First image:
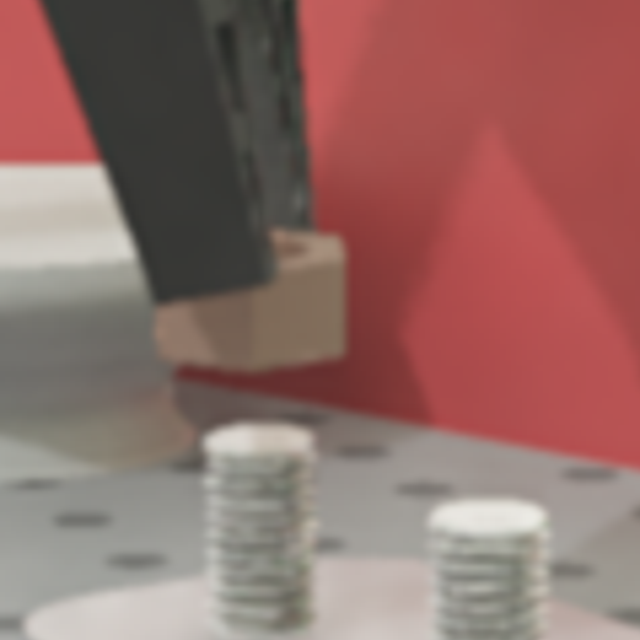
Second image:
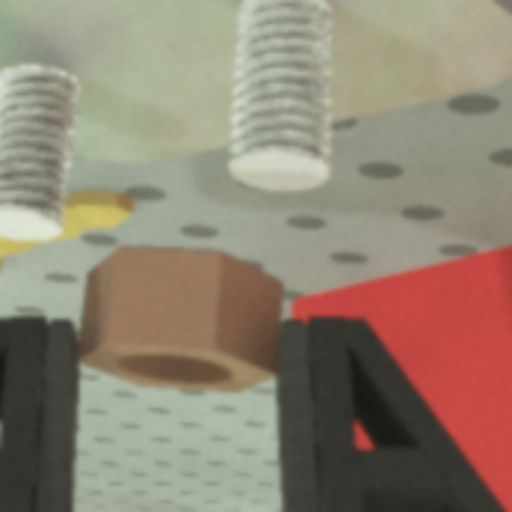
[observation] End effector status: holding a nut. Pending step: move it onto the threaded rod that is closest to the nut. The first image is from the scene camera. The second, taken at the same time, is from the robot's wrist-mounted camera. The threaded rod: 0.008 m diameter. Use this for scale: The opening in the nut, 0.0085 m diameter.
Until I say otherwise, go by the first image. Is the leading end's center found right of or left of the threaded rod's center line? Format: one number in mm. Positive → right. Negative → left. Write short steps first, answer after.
Leading end at (250, 346), threaded rod at (261, 437)
Gap along the axis ≈ 8.0 mm
Pushed straight on, it lands at (251, 458)
Its miss has a component of 10.2 px left
Scale that way ≈ 14.24 px/mm
Offset = 10.2 / 14.24 = 0.7 mm
Final answer: -0.7
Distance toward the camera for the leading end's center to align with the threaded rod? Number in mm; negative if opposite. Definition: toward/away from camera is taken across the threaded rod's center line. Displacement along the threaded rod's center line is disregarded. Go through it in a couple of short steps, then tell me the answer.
The first image: leading end at (250, 346), threaded rod at (261, 437)
The second image: leading end at (184, 273), threaded rod at (279, 174)
Let g be the gap along the axis, d the offset away from the first image's camera, and s the offset to the right in the first image
s ≈ -0.7 mm
In the first image it looks 6.3 mm out along the axis: 0.98 g + 0.22 d = 6.3
In the second image it looks -6.8 mm across the axis (right is positive): 1.0 d + 0.08 s = -6.8
Solving: g = 7.9 mm, d = -6.7 mm
Final answer: -6.7
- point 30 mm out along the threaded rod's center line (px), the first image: (257, 17)
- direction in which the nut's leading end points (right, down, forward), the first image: [0.05, 0.96, 0.28]
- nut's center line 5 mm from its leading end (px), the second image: (177, 343)
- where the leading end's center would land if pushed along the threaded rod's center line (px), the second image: (191, 169)
